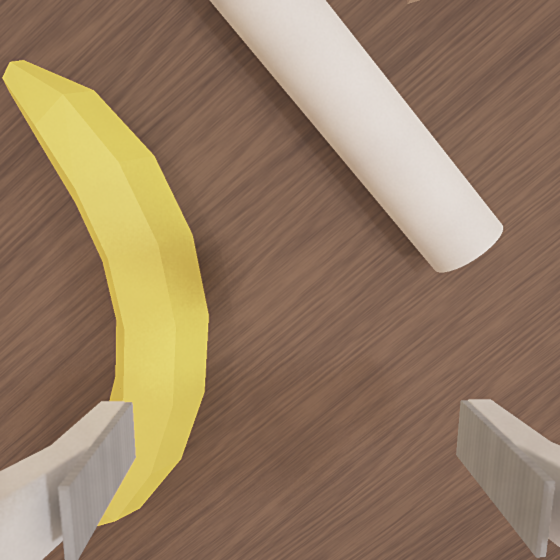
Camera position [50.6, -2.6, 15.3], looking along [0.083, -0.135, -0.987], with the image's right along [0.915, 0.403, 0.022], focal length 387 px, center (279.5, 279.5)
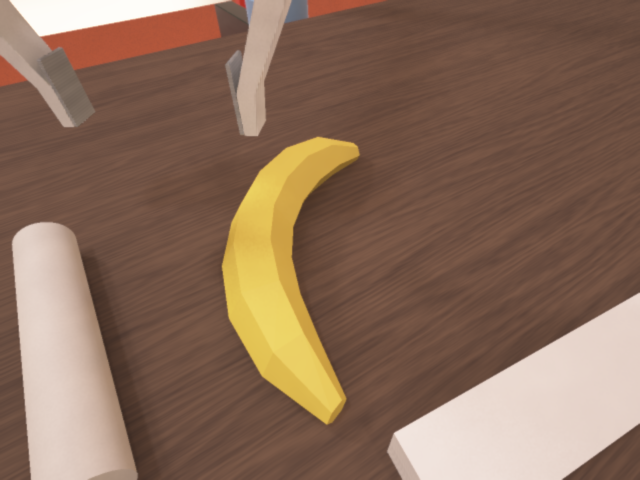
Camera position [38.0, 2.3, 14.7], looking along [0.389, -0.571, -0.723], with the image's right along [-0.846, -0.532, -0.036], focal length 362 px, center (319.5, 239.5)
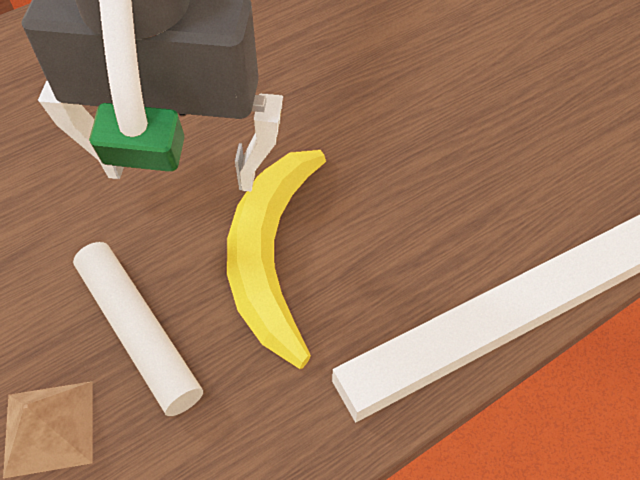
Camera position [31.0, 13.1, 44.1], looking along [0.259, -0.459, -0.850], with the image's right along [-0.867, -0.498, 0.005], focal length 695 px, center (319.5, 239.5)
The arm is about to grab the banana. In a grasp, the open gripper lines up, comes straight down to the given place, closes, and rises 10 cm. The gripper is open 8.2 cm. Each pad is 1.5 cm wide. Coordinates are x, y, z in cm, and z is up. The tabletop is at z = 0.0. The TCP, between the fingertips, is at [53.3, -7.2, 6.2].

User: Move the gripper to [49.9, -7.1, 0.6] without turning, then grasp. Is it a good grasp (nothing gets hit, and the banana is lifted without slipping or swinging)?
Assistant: Yes

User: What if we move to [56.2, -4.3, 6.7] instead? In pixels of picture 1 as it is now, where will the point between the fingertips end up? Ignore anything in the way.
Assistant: [461, 378]

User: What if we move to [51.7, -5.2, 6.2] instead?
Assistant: [270, 334]
